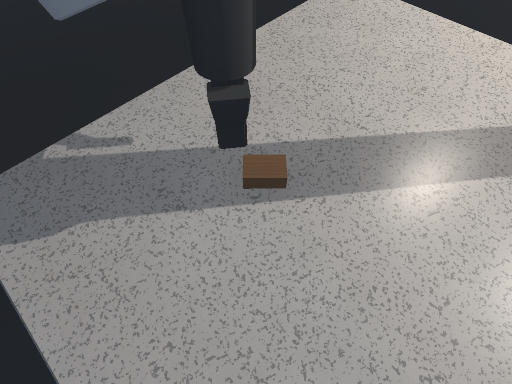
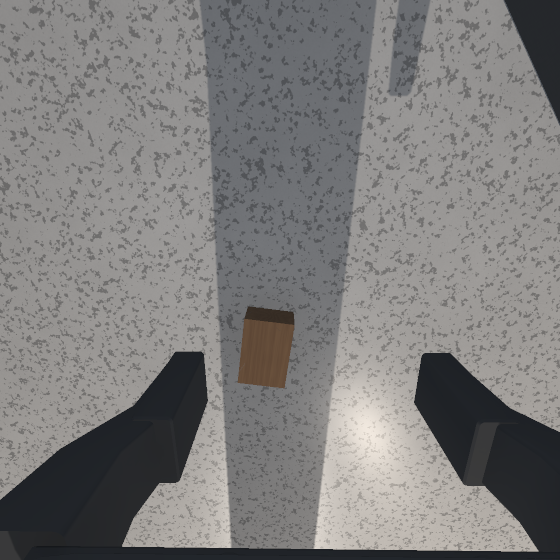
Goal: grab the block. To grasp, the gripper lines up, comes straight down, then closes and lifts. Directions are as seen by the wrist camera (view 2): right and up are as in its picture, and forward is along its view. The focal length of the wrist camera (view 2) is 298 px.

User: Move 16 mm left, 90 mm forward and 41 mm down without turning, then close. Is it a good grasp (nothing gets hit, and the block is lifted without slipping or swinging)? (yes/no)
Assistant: no

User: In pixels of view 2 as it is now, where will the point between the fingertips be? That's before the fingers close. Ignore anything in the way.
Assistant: (271, 396)

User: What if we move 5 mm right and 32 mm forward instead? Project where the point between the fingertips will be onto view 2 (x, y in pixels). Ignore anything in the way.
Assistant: (314, 354)

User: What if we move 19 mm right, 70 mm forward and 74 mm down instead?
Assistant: (332, 466)
